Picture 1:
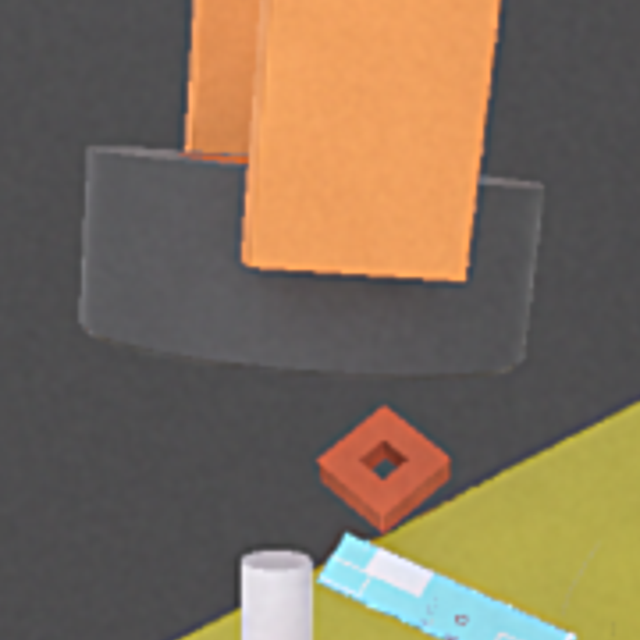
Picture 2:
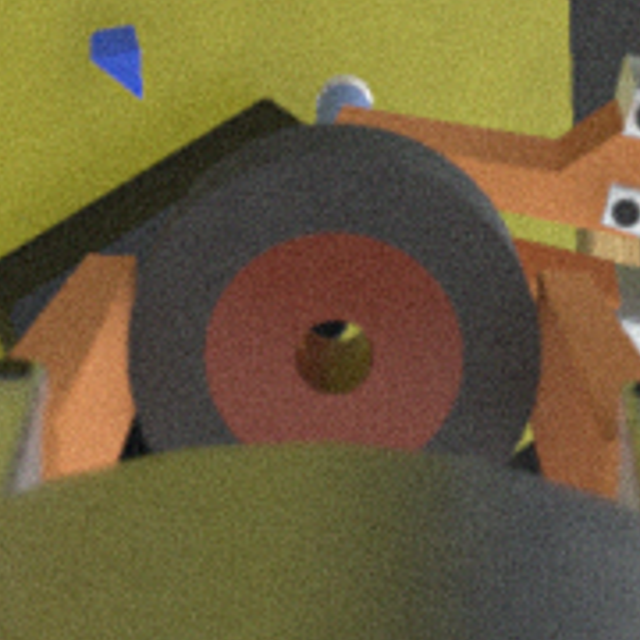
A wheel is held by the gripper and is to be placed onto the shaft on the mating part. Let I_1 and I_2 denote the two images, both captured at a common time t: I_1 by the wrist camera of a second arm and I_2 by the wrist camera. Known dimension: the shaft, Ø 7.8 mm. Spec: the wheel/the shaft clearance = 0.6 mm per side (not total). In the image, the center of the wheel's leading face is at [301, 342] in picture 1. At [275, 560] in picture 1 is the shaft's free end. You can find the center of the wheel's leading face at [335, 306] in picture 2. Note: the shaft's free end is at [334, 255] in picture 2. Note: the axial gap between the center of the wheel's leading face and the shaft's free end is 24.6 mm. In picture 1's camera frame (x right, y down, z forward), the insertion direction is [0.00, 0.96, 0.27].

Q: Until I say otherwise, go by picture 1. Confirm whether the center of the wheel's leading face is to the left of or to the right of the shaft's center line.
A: Right
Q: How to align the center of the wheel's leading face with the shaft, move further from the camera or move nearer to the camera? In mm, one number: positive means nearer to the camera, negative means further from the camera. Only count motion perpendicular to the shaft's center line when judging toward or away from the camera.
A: -0.2
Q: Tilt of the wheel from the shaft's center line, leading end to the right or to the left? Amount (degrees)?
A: Left, 5°
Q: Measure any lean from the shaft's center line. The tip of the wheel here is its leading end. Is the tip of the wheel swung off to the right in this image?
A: No.
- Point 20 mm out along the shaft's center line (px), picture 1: [275, 384]
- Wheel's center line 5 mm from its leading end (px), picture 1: [305, 296]
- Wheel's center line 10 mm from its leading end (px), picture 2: [334, 332]
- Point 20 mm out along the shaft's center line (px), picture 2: [330, 311]
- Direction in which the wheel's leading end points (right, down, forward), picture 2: [0.00, -0.17, 0.99]
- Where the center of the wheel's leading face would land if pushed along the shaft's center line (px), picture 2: [339, 237]
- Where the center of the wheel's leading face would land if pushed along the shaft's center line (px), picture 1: [301, 560]
